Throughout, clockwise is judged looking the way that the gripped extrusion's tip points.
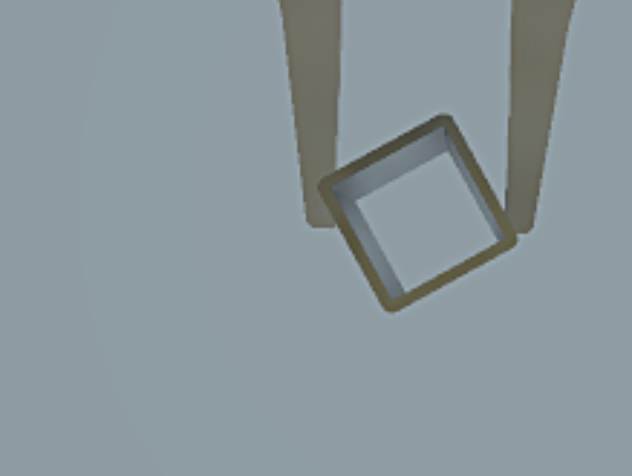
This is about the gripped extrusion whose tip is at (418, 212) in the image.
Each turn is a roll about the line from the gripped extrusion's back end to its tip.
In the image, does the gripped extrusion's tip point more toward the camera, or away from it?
toward
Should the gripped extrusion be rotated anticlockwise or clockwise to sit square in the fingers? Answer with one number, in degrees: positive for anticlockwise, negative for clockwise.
30.4
